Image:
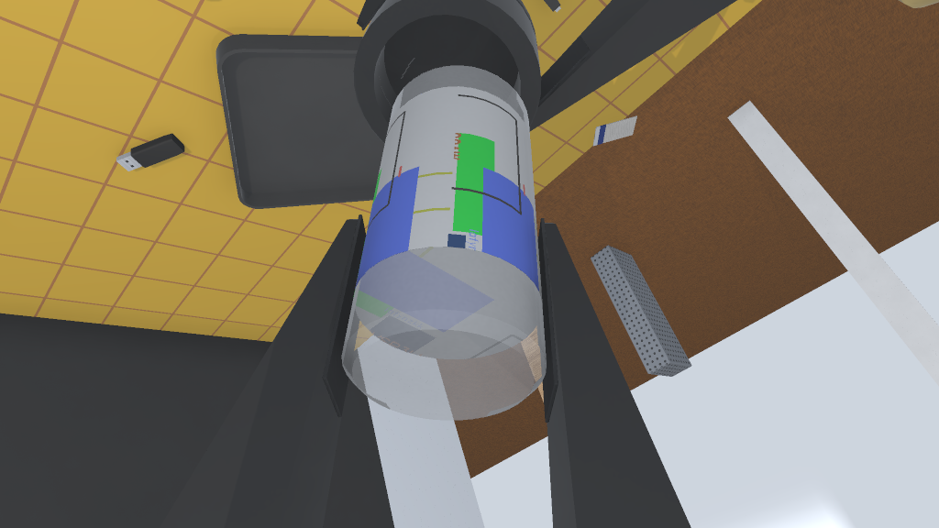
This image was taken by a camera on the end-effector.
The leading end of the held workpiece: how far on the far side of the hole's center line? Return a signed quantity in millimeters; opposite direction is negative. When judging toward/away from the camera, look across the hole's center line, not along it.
3.9
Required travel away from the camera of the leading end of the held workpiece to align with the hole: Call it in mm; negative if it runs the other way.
-3.9
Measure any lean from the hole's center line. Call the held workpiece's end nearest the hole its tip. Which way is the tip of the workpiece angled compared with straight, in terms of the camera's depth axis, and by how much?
Toward the camera, 6.6°
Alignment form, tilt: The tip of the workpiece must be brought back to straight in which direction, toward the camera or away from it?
The tip must be brought back 6.6° away from the camera.
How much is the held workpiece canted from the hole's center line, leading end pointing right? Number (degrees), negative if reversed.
-2.0
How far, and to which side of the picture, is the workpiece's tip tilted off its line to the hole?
2.0° to the left
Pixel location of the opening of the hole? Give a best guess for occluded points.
(447,90)
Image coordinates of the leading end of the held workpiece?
(459,124)
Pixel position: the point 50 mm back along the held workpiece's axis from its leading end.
(449,285)
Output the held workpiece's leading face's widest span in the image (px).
120 px
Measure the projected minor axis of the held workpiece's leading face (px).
101 px
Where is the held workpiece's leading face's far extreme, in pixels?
(452,170)
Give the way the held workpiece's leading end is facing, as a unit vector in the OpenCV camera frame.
[0.03, -0.76, 0.65]
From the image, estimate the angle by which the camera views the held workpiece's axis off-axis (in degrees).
35.2 deg
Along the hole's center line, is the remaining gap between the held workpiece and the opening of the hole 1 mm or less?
No
